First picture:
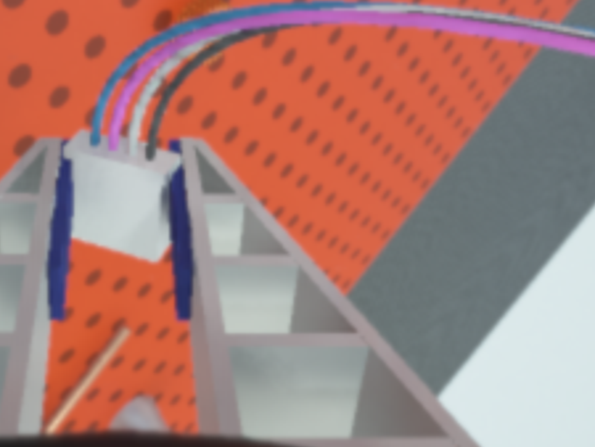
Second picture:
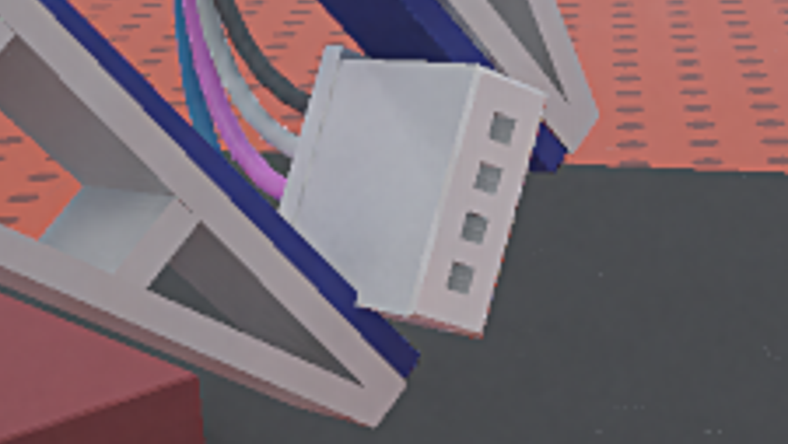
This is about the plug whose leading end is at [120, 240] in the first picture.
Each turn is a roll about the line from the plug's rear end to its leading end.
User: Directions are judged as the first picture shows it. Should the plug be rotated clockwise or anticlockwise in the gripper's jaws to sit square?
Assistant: anticlockwise
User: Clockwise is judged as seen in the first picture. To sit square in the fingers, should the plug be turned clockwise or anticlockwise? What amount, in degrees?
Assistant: anticlockwise, 24.7°
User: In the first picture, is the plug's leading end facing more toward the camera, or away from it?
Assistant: away
